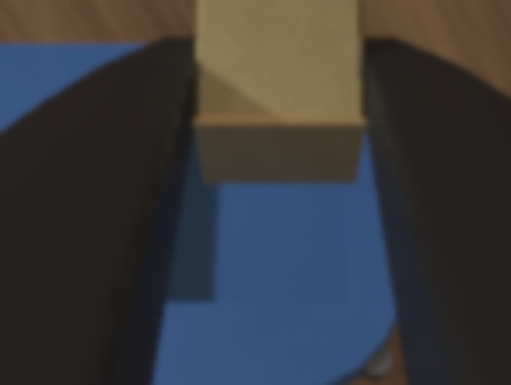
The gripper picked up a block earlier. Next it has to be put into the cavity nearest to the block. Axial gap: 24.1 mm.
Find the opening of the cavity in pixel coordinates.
[255, 214]
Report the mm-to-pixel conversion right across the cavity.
6.2
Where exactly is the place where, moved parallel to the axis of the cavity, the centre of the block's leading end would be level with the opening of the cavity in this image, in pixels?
[280, 177]
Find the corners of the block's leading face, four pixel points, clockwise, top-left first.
[213, 56], [346, 56], [350, 181], [209, 181]
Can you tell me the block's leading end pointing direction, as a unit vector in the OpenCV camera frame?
[0.00, 0.49, 0.87]
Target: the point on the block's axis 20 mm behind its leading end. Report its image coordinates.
[279, 51]
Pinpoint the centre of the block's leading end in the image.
[280, 116]
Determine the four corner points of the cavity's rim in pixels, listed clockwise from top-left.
[172, 133], [341, 133], [346, 302], [162, 302]
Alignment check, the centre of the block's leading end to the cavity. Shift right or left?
Left
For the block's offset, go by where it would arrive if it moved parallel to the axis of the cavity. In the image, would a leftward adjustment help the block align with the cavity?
Yes
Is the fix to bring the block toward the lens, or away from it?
Toward the lens, 6.2 mm.
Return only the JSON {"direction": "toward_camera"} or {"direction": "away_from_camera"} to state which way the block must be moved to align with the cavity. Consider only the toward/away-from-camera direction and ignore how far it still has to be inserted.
{"direction": "toward_camera"}
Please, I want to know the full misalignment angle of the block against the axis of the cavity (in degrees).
0°
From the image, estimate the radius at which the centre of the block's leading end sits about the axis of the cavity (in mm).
7.4 mm
